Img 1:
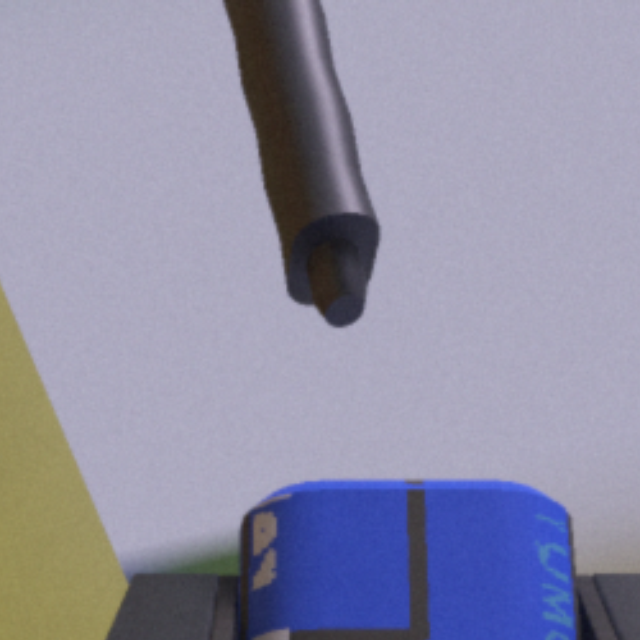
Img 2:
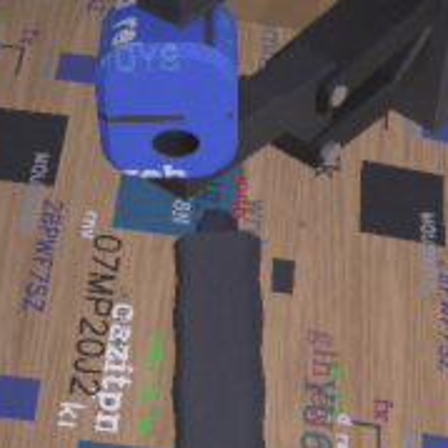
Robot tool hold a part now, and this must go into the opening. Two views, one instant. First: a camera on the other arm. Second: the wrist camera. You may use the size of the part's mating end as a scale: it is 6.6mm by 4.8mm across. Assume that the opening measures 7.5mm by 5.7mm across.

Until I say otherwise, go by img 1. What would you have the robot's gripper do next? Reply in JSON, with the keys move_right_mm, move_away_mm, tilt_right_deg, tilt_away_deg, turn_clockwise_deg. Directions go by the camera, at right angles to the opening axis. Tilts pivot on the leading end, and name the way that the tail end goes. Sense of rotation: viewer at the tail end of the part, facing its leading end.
{"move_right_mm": -0.1, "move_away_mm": 6.7, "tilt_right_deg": 11, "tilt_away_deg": 1, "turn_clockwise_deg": 6}
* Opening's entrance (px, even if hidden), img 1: (345, 523)
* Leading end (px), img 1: (344, 311)
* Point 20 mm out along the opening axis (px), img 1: (343, 329)
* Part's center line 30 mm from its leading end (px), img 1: (282, 50)
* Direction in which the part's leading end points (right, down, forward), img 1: [0.19, 0.91, -0.36]
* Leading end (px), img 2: (217, 217)
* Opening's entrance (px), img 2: (175, 143)
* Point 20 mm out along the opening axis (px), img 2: (172, 229)
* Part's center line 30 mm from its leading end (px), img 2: (218, 394)
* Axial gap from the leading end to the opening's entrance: 17 mm
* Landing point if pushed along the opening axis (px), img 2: (217, 143)
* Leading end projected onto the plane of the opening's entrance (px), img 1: (346, 488)
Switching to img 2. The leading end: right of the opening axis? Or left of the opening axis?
Right
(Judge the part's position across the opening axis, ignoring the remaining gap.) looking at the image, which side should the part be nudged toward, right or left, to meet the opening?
left
